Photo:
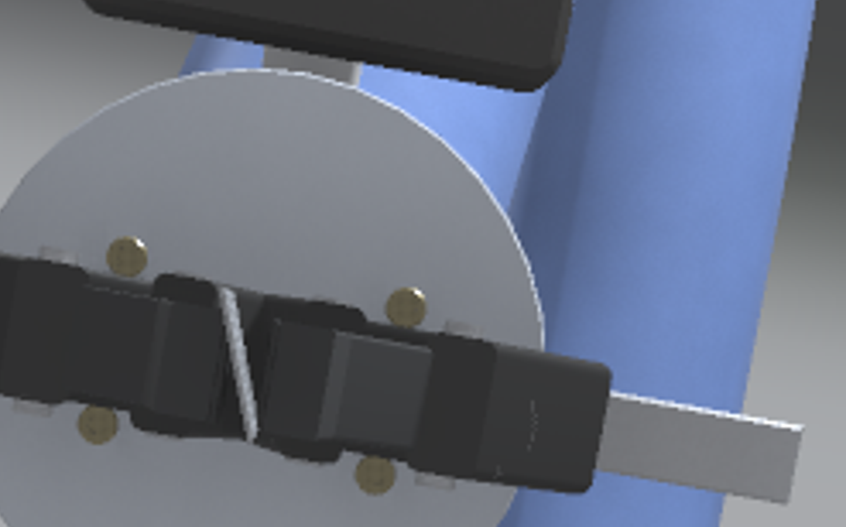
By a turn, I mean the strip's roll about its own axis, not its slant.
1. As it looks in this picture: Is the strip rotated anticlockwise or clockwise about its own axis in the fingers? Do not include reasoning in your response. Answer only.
Anticlockwise
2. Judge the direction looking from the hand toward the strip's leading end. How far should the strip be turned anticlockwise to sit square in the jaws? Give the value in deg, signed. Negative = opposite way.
21
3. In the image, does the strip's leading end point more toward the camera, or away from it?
Toward
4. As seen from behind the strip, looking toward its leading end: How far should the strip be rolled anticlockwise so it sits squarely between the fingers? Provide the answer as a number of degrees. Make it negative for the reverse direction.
21
